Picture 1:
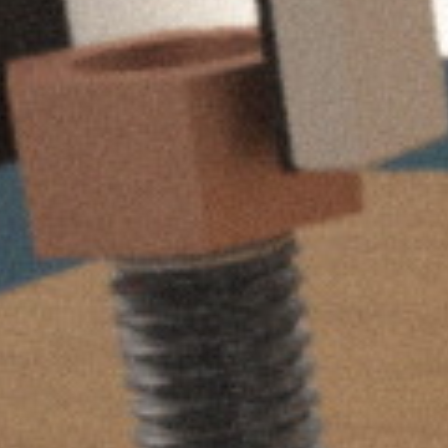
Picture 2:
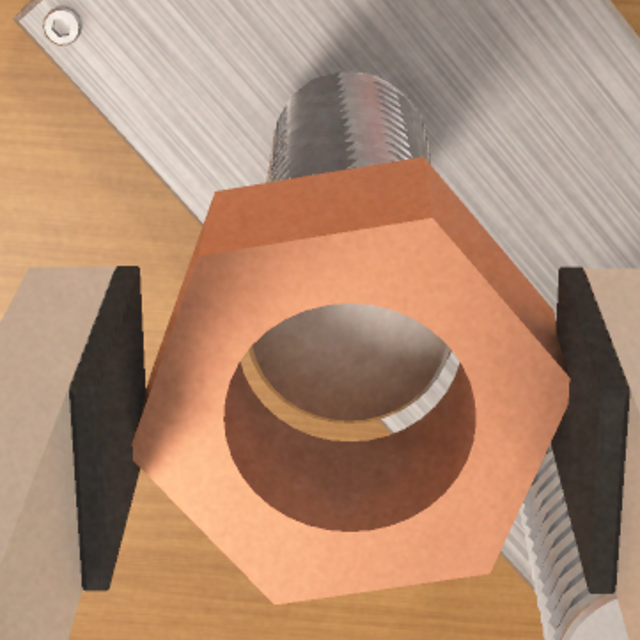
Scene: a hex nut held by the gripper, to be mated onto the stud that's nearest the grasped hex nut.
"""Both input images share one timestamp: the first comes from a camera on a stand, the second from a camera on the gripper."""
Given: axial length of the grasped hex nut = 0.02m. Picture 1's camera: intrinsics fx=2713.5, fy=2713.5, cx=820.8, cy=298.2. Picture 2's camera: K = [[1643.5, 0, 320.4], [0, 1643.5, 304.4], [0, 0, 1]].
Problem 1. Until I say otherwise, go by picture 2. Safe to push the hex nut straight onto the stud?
Yes. It's lined up and straight, so slide it straight on.
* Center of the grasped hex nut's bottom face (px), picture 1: (196, 217)
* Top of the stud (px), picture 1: (200, 235)
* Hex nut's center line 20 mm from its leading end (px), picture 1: (172, 56)
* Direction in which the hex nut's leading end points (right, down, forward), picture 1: [0.09, 0.96, 0.25]
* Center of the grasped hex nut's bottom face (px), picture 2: (349, 340)
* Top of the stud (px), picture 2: (349, 331)
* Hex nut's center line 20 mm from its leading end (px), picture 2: (349, 419)
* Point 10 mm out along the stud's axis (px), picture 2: (349, 368)
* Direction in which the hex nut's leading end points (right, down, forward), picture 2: [0.02, -0.37, 0.93]
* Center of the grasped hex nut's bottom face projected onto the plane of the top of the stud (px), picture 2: (349, 331)
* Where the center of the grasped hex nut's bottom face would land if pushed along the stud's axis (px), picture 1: (199, 235)

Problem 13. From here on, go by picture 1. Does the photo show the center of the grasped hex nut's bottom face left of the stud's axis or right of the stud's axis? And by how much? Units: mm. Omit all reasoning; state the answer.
Left, 0.1 mm

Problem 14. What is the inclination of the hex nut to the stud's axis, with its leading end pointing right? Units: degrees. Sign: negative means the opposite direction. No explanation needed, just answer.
0
